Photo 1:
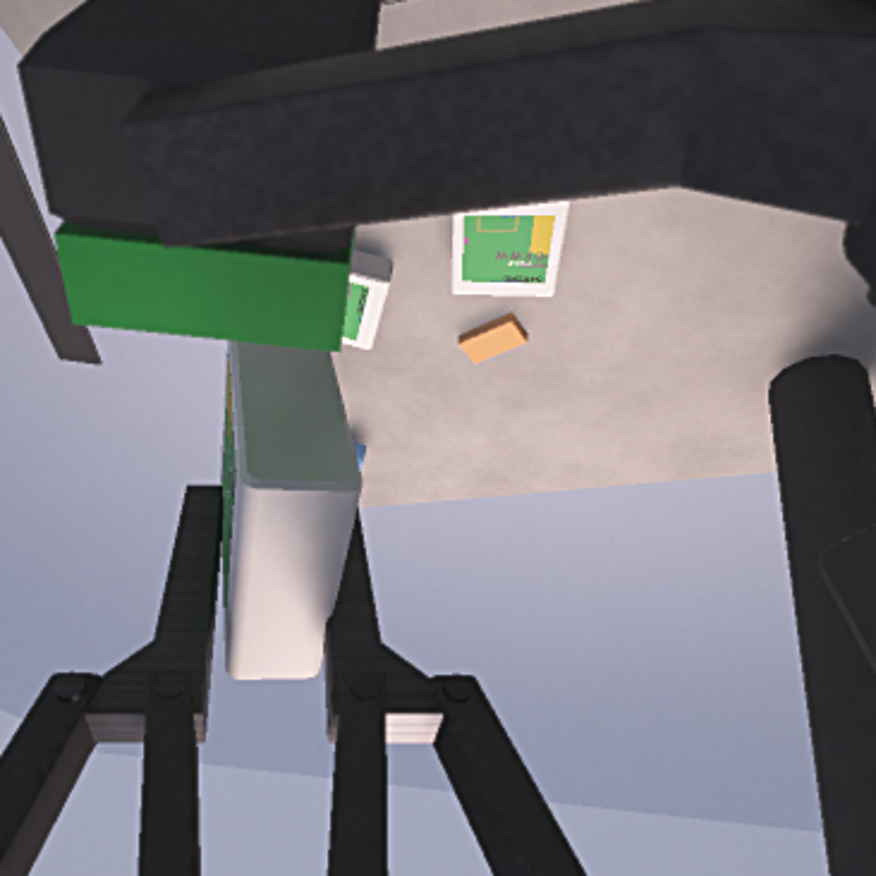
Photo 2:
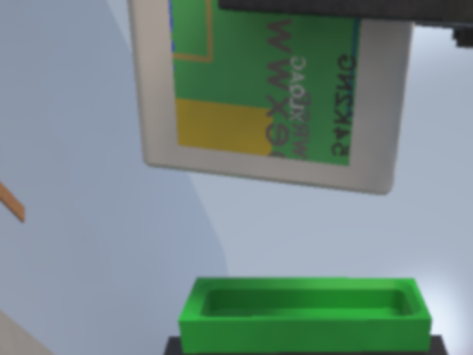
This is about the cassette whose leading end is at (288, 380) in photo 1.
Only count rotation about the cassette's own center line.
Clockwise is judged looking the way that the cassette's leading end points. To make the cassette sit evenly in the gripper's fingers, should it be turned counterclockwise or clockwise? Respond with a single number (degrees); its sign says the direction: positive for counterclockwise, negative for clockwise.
5
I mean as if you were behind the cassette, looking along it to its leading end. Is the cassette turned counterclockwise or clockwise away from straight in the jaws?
clockwise
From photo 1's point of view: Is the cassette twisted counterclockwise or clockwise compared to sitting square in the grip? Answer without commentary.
counterclockwise
